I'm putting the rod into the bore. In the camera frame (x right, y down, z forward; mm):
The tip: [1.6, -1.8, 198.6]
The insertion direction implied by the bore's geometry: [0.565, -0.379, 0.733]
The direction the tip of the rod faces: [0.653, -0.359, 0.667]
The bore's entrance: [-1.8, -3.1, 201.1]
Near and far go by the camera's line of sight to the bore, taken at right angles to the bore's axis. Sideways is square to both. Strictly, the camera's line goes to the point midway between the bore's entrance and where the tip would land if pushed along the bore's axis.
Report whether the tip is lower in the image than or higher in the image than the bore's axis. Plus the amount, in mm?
Lower, 2.9 mm

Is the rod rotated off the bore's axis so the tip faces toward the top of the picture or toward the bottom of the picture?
Down

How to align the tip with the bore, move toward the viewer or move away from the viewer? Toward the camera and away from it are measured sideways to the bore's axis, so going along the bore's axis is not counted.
Away

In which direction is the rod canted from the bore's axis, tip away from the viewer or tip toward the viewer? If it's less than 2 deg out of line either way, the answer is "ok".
Toward
